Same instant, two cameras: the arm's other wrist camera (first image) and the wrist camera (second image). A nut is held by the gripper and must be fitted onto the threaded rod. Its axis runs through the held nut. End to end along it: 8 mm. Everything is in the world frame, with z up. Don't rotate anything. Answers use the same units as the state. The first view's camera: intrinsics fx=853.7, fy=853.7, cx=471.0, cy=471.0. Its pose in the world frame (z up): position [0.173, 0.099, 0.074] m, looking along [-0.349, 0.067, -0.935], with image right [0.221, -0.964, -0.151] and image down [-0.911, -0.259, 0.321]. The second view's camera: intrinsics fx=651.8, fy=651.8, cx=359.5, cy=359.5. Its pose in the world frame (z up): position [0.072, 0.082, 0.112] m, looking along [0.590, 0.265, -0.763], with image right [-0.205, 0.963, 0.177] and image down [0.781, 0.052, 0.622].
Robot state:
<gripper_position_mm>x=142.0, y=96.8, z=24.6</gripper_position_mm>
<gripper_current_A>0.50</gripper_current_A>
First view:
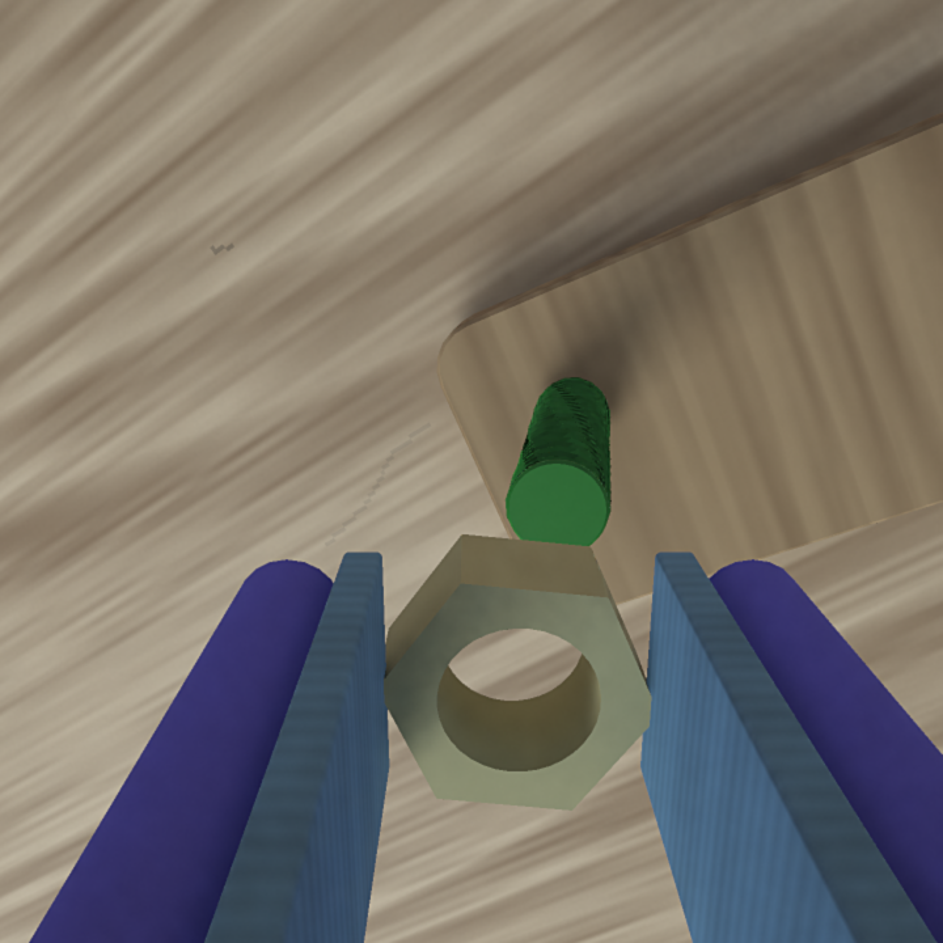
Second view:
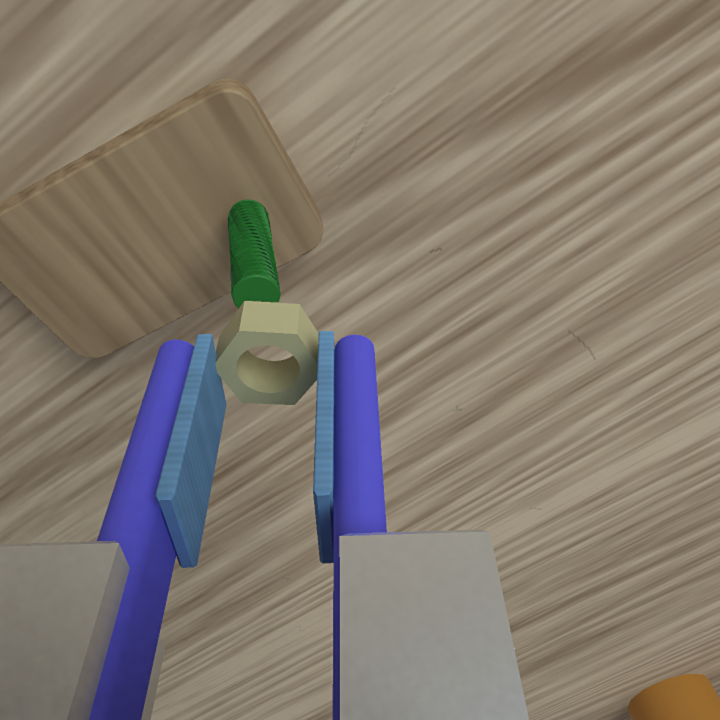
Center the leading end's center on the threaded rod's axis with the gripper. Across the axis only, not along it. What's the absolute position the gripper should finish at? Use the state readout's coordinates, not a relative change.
x=145.5, y=95.4, z=24.6
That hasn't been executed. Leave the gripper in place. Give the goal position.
x=142.0, y=96.8, z=24.6
